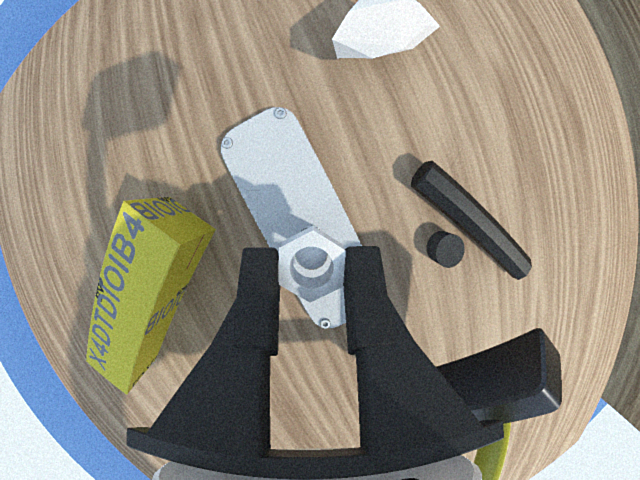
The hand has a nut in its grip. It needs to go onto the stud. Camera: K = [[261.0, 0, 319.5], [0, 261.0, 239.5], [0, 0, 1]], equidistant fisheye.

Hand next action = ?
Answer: It's lined up and straight, so slide it straight on.
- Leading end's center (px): [311, 258]
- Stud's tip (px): [311, 254]
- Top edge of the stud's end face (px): [311, 238]
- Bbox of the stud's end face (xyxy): [295, 238, 327, 270]
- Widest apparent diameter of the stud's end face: 33 px
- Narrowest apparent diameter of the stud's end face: 32 px
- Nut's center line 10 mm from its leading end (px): [311, 267]
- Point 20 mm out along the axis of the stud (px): [311, 271]
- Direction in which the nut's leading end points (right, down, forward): [-0.03, -0.19, 0.98]
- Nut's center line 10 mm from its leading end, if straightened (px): [311, 267]
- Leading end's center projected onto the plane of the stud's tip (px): [311, 254]
